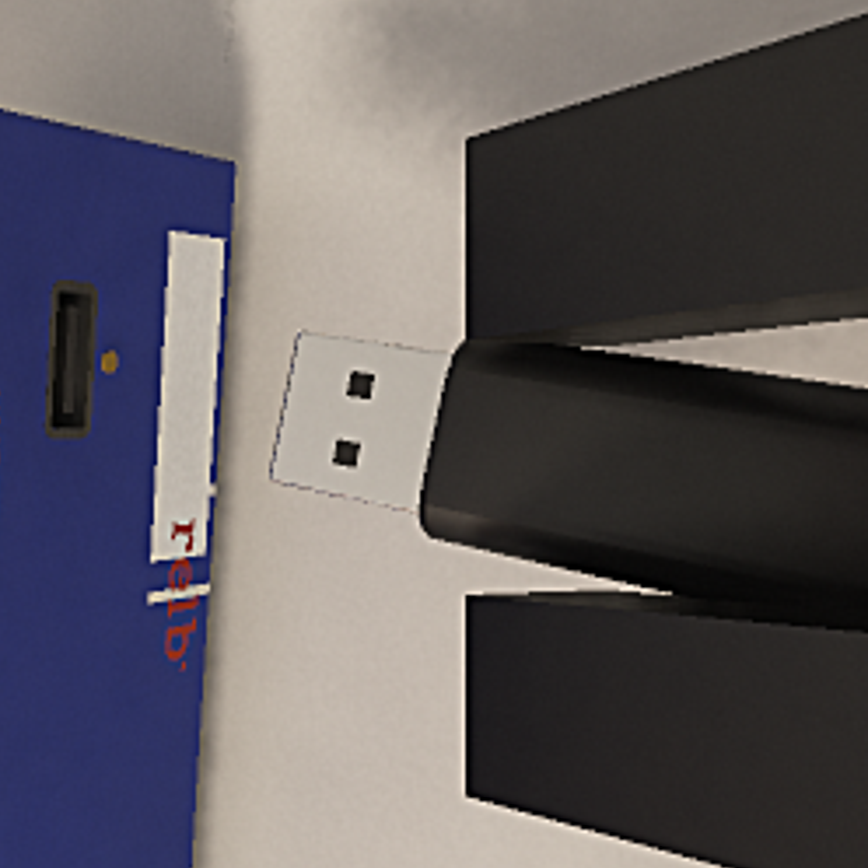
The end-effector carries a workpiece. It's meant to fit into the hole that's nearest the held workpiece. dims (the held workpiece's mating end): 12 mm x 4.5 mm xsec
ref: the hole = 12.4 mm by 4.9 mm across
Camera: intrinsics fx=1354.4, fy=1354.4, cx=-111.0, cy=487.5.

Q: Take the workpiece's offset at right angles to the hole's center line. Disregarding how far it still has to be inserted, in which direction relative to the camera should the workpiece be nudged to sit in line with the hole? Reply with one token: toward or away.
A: toward
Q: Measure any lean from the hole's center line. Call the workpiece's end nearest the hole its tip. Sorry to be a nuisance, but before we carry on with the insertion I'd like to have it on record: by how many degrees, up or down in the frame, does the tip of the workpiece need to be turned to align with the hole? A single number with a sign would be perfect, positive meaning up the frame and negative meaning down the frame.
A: -7°
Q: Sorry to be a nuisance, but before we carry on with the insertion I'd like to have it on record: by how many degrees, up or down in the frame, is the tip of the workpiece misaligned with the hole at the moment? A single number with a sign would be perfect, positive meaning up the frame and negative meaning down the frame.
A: +7°
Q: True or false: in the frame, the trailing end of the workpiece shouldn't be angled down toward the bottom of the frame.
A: True
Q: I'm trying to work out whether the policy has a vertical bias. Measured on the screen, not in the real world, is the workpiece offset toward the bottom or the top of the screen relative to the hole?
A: Bottom
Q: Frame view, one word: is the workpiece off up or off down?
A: down
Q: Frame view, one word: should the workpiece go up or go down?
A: up
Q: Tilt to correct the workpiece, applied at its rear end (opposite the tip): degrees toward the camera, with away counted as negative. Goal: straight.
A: 10°
